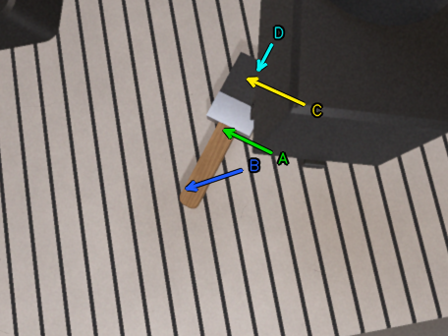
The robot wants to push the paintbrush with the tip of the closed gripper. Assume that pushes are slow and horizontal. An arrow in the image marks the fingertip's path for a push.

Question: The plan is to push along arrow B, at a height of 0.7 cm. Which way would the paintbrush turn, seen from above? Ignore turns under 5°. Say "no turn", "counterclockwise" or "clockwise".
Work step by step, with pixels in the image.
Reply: The push goes from [241, 170] to [187, 188].
In the image, it goes mostly left.
The center of mass is at [231, 121].
The push's line passes below the center of mass.
Pushing left, below the center of mass, turns it clockwise.
Answer: clockwise
